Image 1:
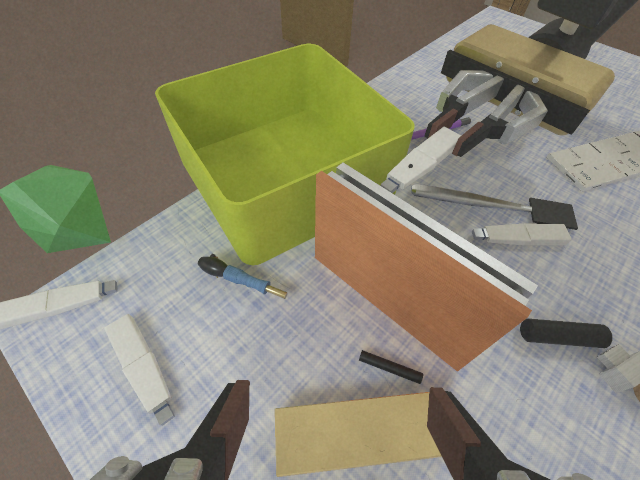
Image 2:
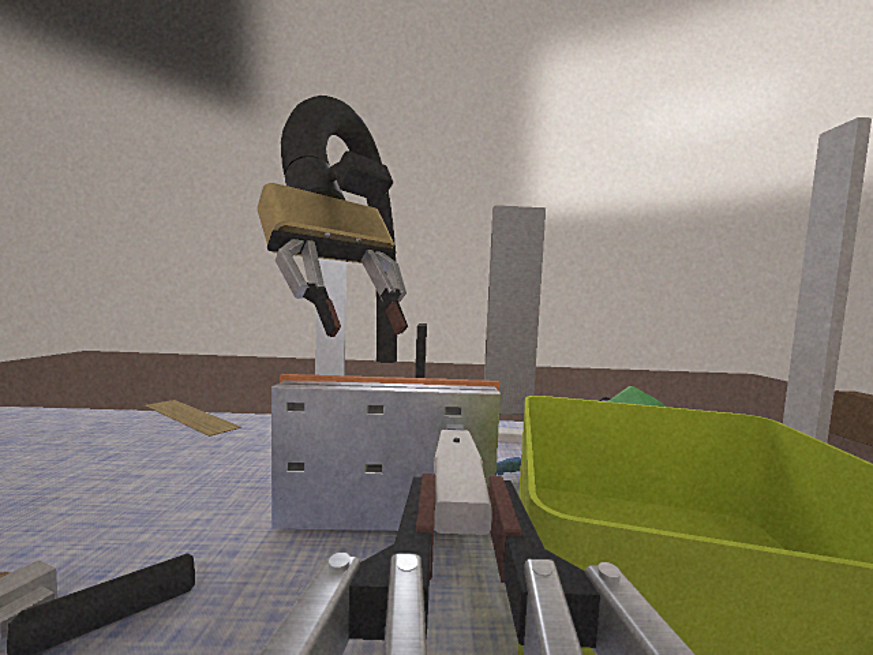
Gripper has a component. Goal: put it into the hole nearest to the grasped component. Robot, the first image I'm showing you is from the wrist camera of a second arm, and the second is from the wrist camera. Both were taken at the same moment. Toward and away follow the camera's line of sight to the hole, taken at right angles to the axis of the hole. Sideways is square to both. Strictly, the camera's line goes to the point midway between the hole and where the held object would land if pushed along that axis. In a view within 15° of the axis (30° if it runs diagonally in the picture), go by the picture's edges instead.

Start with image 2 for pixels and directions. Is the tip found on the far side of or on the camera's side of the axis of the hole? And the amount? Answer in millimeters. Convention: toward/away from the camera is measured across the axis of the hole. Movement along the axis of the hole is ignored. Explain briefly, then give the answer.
Image 2: tip at (454, 427), hole at (453, 411)
Image 1: tip at (385, 189), hole at (373, 195)
Let g be the gap along the axis, d the offset away from image 2's camera, and s the offset to the right in image 2
s ≈ -1.2 mm
In image 2 it looks 8.8 mm out along the axis: 0.3 g + 0.95 d + 0.01 s = 8.8
In image 1 it looks 8.4 mm out along the axis: 0.79 g - 0.6 d - 0.11 s = 8.4
Solving: g = 14.1 mm, d = 4.8 mm
Final answer: far side, 4.8 mm
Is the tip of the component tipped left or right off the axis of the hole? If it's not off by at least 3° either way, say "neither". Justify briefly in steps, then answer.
Tip at (454, 427)
50 mm back along its center line: (458, 470)
If it were straight, that would be at (462, 469)
The difference has a component of 4.3 px left
At about 2.39 px/mm, that's 4.3 / 2.39 = 1.8 mm
Its rear end leans asin(1.8 / 50) = 2° that way, so its tip points right
Final answer: neither
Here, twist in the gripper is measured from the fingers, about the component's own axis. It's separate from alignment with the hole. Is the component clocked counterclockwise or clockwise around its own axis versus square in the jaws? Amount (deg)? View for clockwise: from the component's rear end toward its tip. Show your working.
Across its tip, its midline runs from (446, 427) to (462, 428)
Square in the fingers, that would run from (446, 427) to (462, 428)
So it's rolled about 0°
Final answer: 0°
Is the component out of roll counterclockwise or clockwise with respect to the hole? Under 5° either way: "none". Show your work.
Across its tip, its midline runs from (446, 427) to (462, 428)
Matched to the hole, that would run from (446, 427) to (462, 428)
So it's rolled about 0°
Final answer: none
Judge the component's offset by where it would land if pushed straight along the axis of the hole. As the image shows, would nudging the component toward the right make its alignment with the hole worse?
No
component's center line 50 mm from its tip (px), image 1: (426, 156)
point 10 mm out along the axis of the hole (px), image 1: (382, 187)
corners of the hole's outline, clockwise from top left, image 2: (445, 407), (461, 407), (461, 416), (445, 415)
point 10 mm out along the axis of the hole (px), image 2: (454, 417)
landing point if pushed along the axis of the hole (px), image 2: (452, 419)
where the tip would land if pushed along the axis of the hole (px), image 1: (372, 200)
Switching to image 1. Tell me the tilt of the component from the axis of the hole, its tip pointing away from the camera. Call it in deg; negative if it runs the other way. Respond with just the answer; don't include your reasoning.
1
